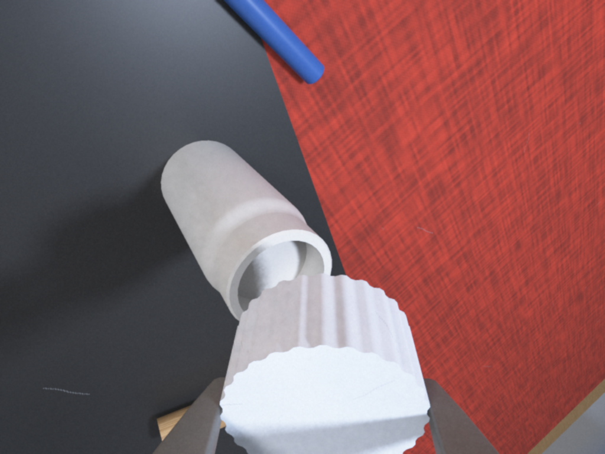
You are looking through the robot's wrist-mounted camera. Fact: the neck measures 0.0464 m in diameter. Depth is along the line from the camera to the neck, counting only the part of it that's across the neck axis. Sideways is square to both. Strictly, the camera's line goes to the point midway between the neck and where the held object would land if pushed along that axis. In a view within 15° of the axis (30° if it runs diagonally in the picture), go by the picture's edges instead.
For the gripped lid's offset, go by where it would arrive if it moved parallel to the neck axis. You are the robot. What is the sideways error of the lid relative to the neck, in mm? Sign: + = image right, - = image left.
-2 mm

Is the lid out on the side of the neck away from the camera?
No

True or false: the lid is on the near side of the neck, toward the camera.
True

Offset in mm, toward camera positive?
8 mm

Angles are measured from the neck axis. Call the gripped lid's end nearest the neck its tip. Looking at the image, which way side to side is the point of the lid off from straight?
Right

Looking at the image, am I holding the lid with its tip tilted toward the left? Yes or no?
No
